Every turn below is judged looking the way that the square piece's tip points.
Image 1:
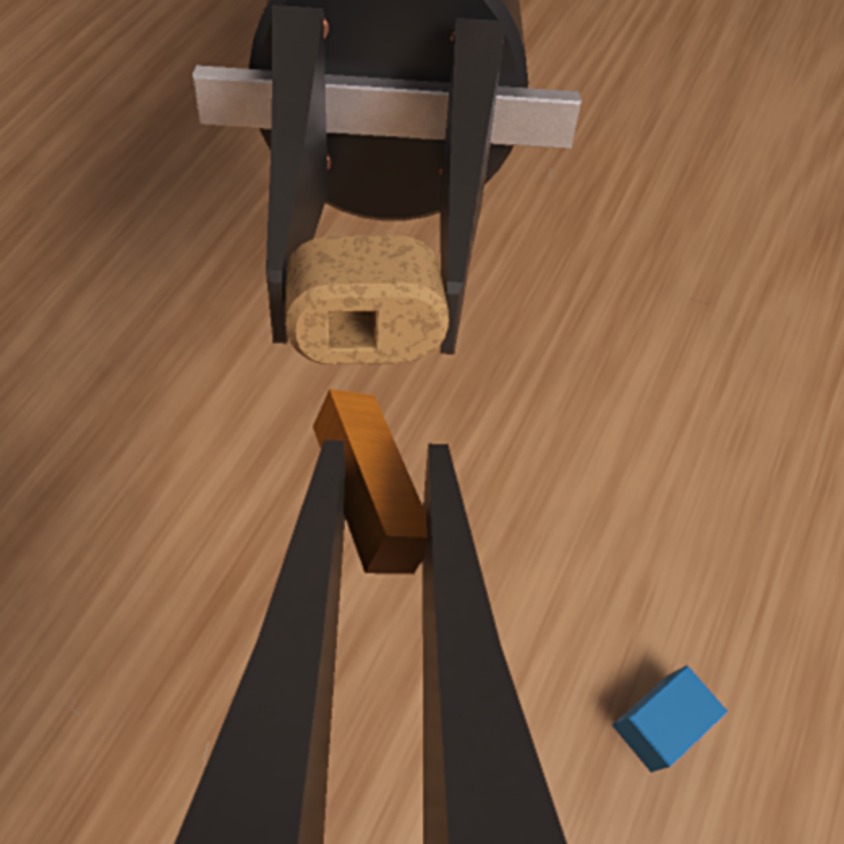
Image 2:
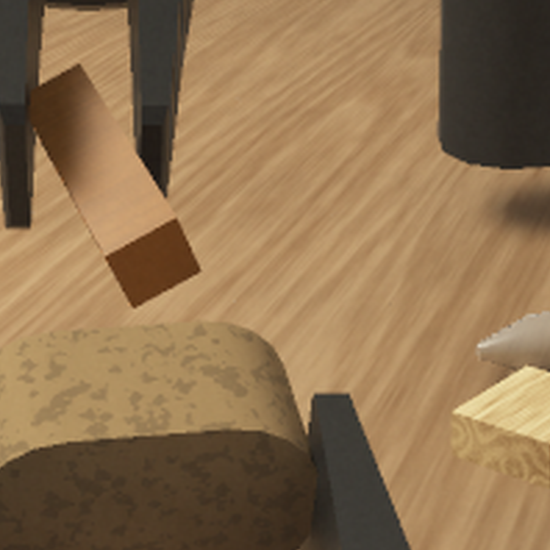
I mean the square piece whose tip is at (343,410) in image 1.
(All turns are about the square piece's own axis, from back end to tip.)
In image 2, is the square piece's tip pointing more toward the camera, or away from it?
Toward
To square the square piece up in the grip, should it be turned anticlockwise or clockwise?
Anticlockwise
